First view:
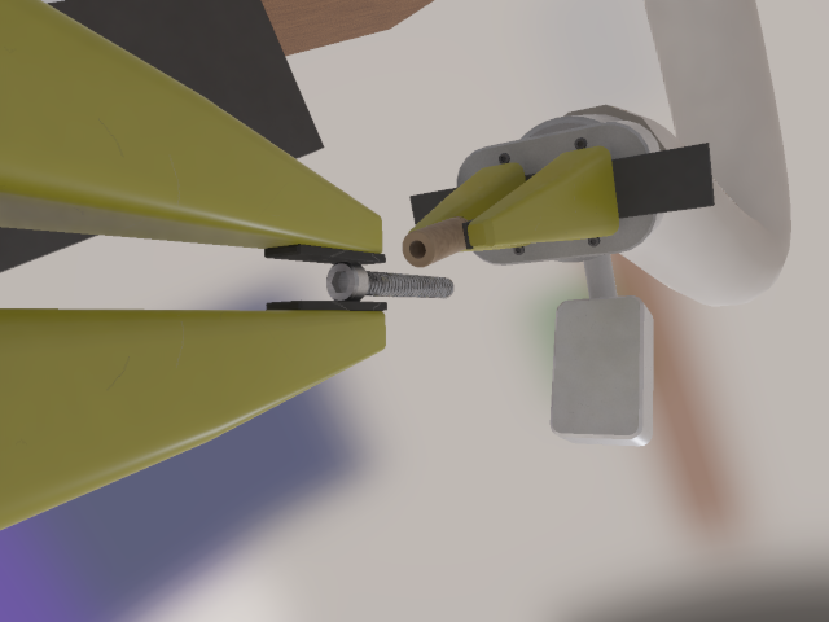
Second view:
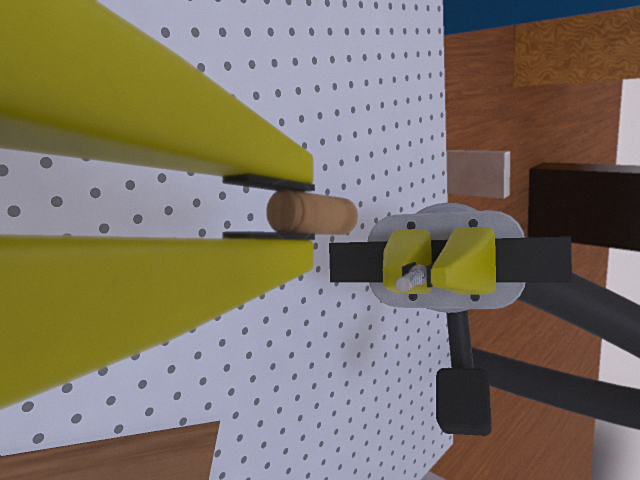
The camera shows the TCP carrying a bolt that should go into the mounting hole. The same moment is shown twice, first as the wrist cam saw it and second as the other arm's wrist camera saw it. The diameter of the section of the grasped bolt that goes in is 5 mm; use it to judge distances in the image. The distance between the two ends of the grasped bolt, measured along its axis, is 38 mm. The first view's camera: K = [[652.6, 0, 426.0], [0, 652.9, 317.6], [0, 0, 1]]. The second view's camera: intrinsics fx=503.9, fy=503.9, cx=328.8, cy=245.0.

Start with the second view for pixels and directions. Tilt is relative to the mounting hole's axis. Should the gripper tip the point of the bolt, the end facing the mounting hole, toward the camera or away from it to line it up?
Away from it
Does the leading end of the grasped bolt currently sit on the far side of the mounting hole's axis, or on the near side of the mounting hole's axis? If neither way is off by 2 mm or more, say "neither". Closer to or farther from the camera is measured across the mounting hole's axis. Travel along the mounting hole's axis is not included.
near side
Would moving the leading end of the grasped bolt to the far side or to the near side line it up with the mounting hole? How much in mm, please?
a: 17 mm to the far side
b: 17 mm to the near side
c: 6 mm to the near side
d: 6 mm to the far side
d
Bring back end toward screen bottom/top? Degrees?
Toward screen bottom, 2°
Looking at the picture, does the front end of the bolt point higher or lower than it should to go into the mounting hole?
lower
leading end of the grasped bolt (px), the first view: [445, 288]
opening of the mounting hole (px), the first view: [417, 249]
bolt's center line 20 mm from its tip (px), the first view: [396, 285]
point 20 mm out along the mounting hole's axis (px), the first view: [379, 264]
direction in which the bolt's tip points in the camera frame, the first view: [0.53, -0.01, 0.85]
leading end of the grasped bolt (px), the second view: [402, 284]
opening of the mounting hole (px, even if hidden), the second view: [342, 216]
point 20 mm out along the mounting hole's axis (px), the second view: [376, 219]
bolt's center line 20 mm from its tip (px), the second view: [412, 278]
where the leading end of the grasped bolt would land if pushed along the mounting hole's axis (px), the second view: [362, 290]
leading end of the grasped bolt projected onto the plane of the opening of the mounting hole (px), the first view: [489, 264]
